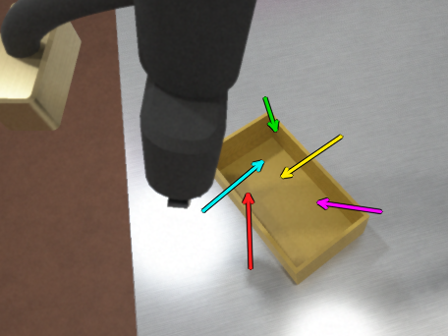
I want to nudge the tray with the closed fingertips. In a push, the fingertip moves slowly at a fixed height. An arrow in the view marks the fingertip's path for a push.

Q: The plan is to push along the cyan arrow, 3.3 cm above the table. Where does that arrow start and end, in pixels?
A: From [203, 210] to [261, 162]

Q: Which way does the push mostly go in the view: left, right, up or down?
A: right

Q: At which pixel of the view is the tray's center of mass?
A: [283, 196]

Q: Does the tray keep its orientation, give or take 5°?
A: No
